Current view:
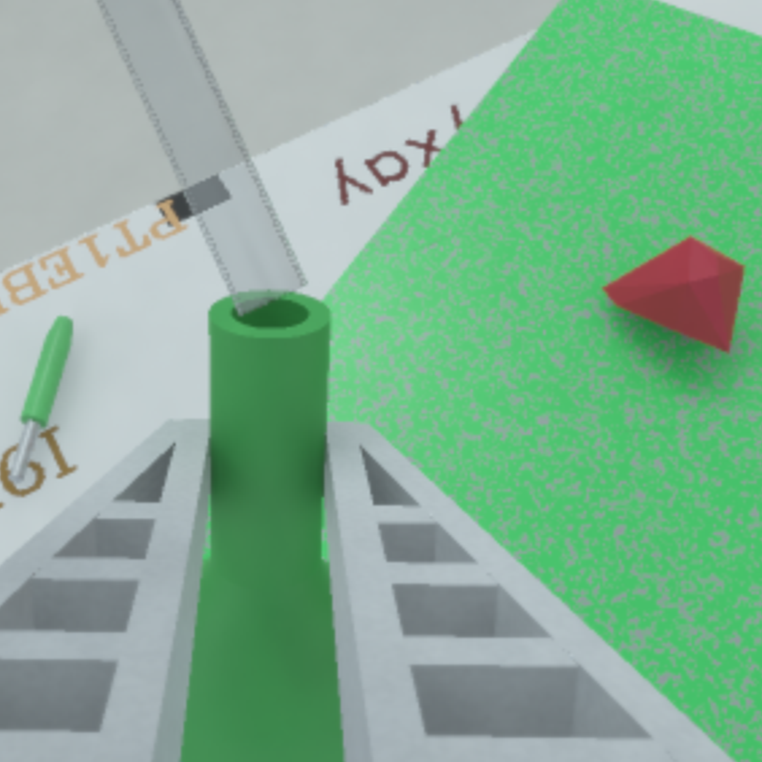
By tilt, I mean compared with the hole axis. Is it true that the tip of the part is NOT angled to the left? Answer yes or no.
yes

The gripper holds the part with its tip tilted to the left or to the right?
The tip is tilted to the right.

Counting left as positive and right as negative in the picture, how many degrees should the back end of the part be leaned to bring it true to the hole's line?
-26°

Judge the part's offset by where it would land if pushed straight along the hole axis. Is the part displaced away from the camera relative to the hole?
No

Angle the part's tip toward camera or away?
away
